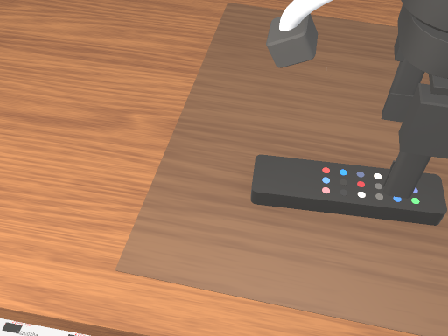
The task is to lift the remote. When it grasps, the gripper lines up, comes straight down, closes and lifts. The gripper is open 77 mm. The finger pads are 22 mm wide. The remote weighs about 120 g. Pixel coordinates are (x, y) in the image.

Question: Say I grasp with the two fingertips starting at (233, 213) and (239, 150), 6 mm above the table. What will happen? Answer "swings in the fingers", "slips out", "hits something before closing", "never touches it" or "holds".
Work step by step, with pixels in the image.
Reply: Way in: clear.
Between the pads: nothing. They close 3 mm to the side of it.
Answer: never touches it
